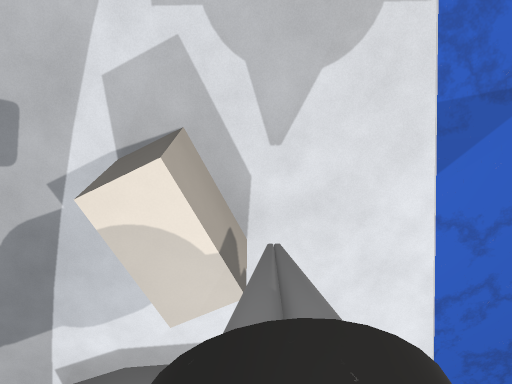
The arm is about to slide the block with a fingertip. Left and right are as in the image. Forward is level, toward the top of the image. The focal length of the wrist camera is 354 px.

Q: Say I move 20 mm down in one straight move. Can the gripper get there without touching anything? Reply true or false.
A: true
